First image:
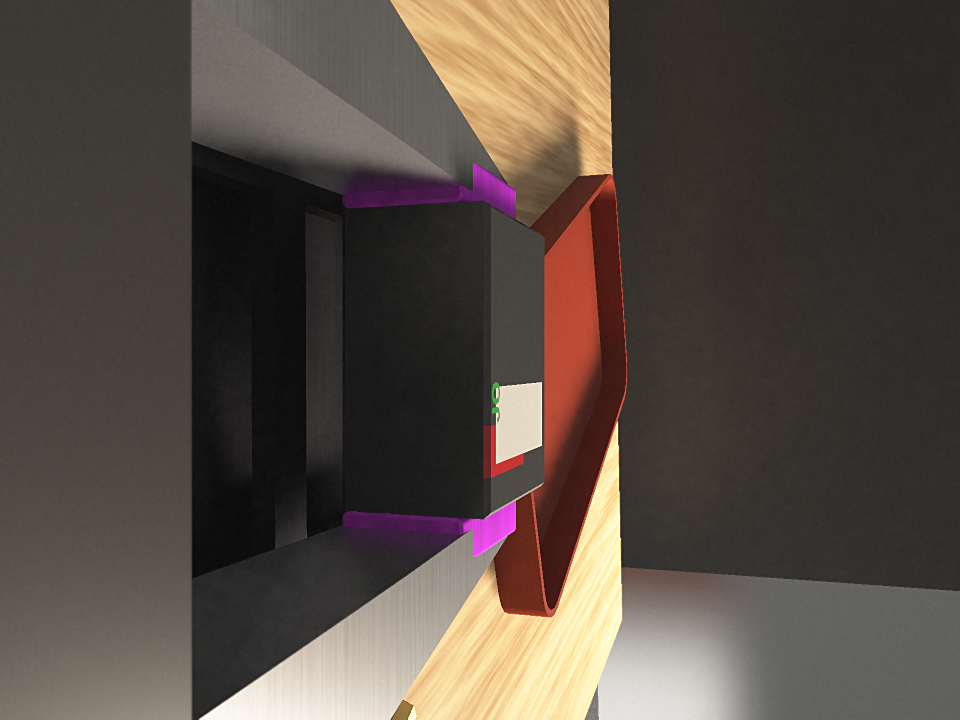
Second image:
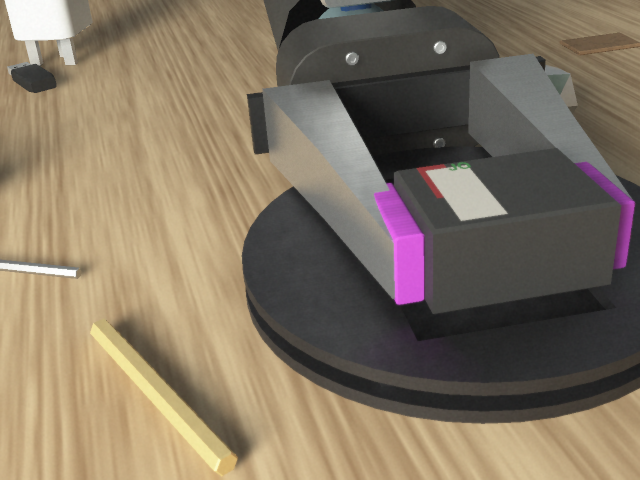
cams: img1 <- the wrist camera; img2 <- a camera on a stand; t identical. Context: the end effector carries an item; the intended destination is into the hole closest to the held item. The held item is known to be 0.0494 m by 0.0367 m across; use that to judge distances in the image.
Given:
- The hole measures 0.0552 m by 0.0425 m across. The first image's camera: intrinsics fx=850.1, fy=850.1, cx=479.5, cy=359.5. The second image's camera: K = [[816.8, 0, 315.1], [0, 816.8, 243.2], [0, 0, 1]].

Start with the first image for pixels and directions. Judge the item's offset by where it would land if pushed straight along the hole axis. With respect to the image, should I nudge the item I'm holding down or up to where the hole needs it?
down
